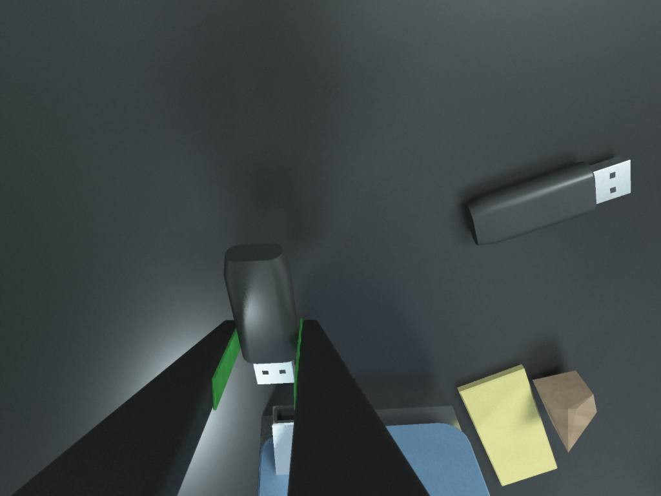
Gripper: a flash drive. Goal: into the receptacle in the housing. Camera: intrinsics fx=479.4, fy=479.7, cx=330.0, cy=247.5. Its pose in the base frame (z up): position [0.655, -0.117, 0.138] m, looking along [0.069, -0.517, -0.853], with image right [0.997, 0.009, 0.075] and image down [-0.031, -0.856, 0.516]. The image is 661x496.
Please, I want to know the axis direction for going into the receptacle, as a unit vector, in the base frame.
[0.00, -1.00, 0.00]
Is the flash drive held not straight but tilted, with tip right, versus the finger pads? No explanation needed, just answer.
Yes
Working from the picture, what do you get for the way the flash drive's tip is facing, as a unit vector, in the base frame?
[0.07, -0.99, -0.09]
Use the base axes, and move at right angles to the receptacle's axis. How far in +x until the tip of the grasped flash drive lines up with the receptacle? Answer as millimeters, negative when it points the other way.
5.5
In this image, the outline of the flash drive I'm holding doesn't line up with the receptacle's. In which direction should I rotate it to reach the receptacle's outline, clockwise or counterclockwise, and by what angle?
Counterclockwise, 3°.
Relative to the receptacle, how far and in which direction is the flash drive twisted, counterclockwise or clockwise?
It's twisted 3° clockwise.
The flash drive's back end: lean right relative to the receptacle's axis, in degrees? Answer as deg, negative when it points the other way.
-4
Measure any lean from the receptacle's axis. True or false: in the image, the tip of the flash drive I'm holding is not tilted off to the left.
True
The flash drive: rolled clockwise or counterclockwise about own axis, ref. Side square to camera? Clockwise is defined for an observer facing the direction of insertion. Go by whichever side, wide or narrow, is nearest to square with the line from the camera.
Clockwise
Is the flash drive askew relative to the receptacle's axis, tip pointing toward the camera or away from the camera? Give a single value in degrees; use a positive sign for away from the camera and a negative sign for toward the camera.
5
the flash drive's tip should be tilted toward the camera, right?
yes
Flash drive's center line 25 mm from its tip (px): (266, 322)
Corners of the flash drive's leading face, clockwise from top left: (258, 373), (295, 371), (295, 383), (257, 384)
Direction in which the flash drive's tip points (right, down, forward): [0.05, 0.81, 0.59]
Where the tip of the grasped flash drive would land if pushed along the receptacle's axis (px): (279, 414)
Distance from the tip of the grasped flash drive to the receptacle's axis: 5.5 mm
